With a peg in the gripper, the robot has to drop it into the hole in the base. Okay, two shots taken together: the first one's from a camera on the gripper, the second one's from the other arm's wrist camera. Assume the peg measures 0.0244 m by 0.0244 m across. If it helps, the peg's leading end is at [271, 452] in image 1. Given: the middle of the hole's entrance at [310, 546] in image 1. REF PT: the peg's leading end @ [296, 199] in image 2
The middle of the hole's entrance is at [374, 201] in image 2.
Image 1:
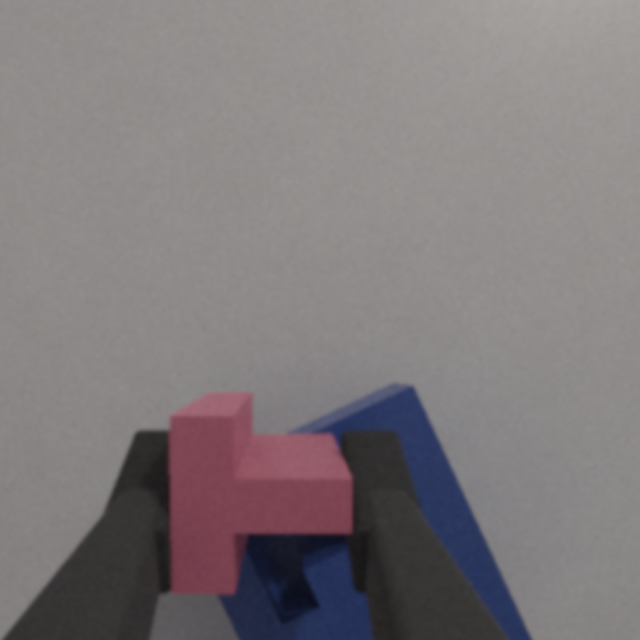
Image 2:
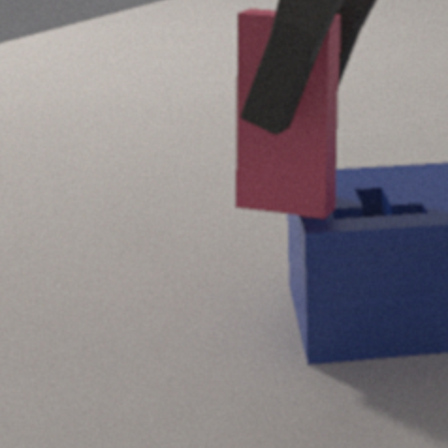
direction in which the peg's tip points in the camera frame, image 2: [-0.04, 0.98, 0.17]
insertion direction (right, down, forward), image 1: [0.03, -0.06, 1.00]
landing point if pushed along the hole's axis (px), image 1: [271, 451]
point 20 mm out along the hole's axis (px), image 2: [374, 129]
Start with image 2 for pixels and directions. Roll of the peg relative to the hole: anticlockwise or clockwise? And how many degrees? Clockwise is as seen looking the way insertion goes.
clockwise, 25°
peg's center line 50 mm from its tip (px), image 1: [261, 504]
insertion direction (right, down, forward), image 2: [0.00, 0.98, 0.18]
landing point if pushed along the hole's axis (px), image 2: [296, 205]
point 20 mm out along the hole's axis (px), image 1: [311, 571]
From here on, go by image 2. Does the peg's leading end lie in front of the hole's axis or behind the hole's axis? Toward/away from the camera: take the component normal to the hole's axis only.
in front
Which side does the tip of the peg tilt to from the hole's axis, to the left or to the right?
left
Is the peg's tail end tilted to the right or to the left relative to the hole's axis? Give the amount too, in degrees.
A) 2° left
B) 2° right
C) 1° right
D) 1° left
B
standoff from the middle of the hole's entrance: 2 mm
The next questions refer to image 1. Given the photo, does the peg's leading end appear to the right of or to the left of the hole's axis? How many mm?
left, 8 mm
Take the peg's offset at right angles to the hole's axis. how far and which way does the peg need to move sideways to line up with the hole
8 mm right
